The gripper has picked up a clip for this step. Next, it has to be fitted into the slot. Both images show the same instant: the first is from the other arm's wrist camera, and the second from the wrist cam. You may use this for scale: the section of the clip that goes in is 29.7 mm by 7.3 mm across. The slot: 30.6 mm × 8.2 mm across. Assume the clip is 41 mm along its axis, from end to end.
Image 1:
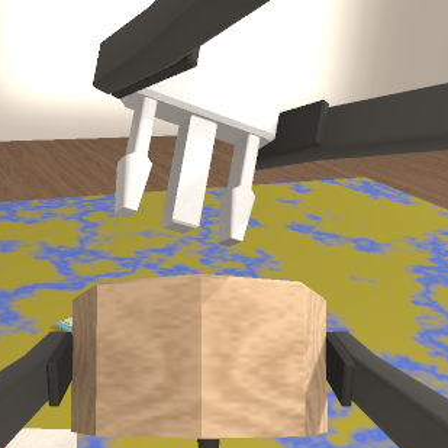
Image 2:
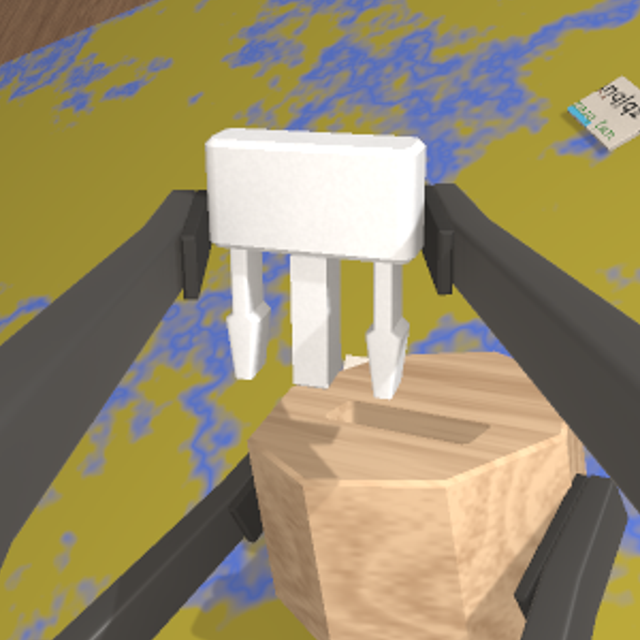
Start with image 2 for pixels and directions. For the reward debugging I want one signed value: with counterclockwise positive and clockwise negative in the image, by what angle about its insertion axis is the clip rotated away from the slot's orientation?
22°
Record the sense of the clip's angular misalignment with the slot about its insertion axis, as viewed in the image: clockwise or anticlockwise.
anticlockwise
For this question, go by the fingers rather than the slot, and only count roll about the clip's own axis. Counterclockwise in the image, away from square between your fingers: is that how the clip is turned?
No
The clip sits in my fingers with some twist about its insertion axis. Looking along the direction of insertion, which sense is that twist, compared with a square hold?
Clockwise
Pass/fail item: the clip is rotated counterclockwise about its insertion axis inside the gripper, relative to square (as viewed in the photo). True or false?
False
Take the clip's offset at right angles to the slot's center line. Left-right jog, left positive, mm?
-13 mm
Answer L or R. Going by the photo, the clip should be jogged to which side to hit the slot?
R
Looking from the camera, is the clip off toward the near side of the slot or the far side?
Near side
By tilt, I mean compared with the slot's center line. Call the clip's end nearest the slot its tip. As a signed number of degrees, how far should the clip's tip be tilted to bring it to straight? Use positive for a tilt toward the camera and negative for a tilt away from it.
+6°
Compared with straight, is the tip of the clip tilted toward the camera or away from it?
The tip is tilted 6° away from the camera.
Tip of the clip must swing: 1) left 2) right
2
